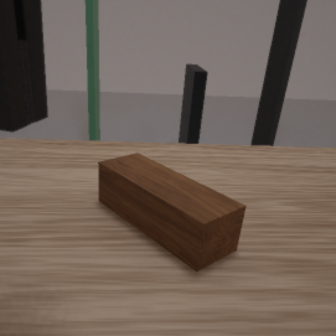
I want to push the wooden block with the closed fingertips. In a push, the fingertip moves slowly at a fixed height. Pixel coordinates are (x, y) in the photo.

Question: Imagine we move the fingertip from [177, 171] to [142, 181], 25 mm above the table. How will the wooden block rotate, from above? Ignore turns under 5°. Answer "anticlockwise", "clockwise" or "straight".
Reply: anticlockwise
